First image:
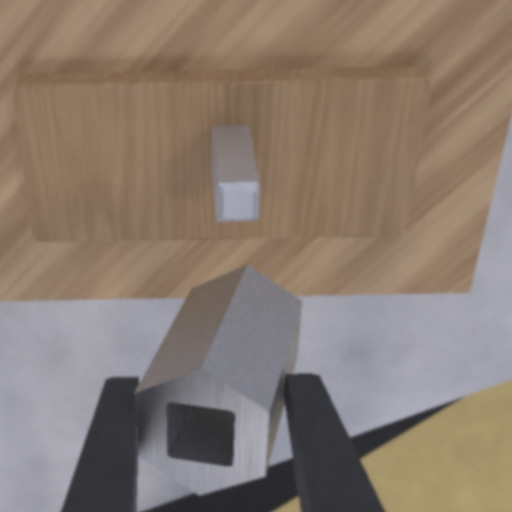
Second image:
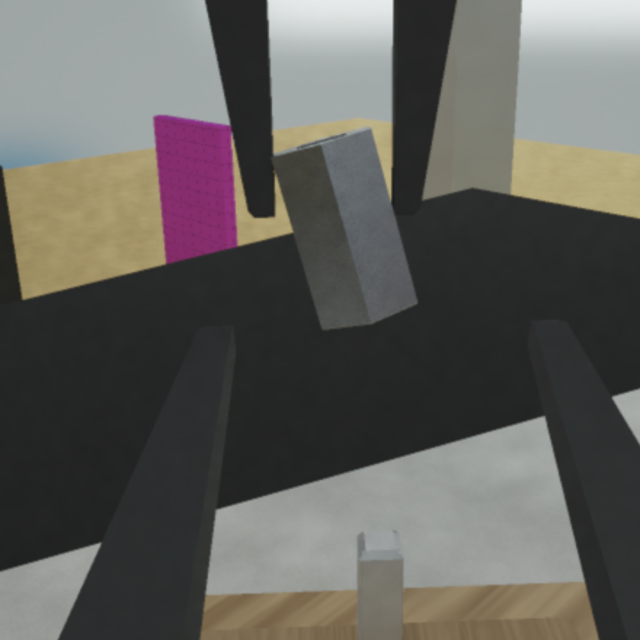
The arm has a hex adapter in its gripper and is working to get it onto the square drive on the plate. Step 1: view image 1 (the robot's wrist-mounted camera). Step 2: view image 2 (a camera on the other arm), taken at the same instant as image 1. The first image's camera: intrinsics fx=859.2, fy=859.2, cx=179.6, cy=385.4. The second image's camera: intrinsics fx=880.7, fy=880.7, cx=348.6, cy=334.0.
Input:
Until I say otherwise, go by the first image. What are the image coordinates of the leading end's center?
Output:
[245, 322]
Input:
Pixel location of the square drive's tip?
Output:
[238, 205]
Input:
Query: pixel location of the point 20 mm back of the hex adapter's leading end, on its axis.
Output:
[227, 366]
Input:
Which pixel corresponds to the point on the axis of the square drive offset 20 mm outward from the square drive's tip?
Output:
[242, 239]
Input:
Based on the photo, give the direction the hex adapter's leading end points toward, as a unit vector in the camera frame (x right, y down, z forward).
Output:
[0.25, -0.53, 0.81]
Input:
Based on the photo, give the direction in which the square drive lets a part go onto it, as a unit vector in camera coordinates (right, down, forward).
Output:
[-0.01, -0.63, 0.77]
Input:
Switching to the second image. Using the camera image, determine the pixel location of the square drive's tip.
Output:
[379, 540]
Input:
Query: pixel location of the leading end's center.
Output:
[368, 310]
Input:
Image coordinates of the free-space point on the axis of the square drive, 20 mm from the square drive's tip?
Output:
[380, 480]
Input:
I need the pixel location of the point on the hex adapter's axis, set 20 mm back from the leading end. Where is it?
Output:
[348, 237]
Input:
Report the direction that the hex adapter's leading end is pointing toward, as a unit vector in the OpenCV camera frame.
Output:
[0.27, 0.93, 0.26]
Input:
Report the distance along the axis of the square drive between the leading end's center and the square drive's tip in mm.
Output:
68.3 mm
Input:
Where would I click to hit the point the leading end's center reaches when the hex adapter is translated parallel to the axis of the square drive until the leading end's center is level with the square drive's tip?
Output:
[368, 529]
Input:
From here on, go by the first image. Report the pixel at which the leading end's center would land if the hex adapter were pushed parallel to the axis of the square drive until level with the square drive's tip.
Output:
[228, 187]
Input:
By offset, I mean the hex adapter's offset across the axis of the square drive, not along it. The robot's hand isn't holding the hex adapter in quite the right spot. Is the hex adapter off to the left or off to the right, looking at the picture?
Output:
It's off to the left.
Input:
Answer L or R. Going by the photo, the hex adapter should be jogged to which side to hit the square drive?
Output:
R
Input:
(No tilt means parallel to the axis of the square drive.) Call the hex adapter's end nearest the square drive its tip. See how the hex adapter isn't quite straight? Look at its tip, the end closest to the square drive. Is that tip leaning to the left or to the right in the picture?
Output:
Right
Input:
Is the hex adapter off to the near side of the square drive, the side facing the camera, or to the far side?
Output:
near
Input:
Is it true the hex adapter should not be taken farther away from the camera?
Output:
No
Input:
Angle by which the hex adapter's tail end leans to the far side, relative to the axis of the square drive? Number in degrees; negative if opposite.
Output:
-9
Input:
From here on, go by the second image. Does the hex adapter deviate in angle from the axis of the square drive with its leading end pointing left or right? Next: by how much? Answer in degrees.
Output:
Right, 15 degrees
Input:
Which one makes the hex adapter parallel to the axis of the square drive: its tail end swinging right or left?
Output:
Right
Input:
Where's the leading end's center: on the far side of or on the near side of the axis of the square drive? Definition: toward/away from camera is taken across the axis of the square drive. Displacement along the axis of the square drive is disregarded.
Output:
Far side
